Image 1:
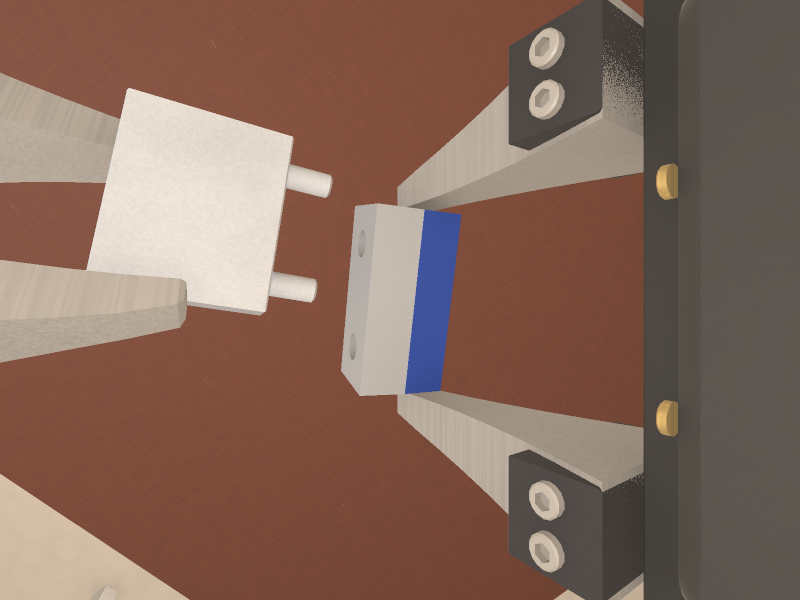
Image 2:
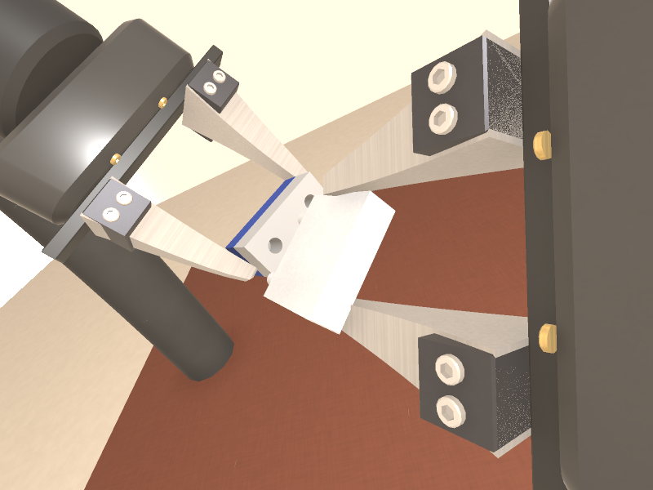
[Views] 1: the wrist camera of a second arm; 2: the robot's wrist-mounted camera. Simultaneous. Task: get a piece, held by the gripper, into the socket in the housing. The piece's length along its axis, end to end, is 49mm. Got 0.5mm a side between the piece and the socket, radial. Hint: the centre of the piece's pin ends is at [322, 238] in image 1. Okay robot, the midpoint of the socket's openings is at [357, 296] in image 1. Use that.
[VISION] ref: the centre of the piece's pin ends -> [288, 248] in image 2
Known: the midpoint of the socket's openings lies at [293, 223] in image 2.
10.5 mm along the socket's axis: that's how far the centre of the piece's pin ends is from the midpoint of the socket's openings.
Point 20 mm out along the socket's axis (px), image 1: [283, 292]
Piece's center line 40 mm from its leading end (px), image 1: [155, 202]
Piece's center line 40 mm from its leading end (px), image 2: [340, 259]
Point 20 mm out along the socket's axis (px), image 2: [317, 219]
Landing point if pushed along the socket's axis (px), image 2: [277, 249]
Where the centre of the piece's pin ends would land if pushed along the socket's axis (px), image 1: [360, 241]
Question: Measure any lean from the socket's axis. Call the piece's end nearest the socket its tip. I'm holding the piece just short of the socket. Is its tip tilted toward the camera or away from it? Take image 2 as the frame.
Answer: Away from the camera.
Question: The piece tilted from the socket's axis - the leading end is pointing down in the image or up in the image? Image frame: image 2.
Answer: Up
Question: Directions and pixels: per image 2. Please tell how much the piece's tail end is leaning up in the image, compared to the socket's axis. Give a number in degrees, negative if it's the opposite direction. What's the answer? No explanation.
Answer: -5
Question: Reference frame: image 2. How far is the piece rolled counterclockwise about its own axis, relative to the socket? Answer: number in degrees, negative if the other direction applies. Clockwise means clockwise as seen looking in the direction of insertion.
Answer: 15
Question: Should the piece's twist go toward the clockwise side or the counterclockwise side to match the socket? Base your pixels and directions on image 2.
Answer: clockwise
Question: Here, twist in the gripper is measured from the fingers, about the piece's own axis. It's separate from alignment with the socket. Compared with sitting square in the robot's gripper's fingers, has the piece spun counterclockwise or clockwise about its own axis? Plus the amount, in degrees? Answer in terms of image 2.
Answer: Clockwise, 29°
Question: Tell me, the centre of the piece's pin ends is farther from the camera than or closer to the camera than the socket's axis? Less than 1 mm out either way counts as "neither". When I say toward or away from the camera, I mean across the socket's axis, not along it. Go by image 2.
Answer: Closer
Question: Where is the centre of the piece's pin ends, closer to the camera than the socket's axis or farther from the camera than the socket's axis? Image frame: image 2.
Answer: Closer
